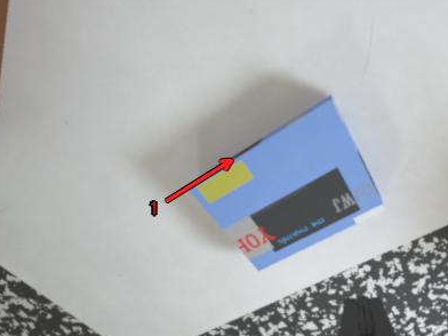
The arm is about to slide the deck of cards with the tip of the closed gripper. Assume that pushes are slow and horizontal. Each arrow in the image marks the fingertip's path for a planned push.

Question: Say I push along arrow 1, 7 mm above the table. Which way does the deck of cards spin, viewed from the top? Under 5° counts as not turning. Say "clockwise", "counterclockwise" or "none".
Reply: clockwise
